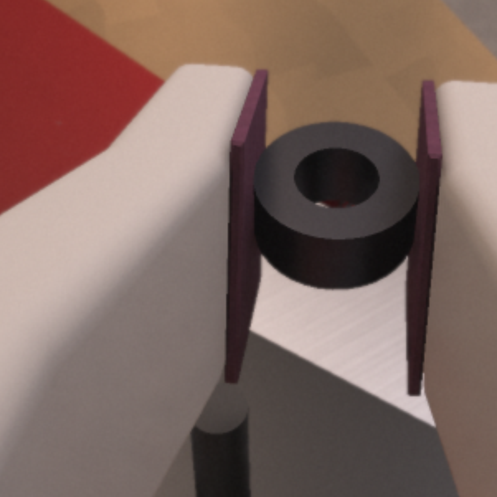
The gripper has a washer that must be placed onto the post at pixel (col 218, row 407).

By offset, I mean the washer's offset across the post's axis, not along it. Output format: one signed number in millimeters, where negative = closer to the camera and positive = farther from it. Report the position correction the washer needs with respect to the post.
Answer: -1
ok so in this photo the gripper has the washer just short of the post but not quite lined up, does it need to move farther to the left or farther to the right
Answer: farther to the left
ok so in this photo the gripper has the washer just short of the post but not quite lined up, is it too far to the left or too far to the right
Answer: too far to the right
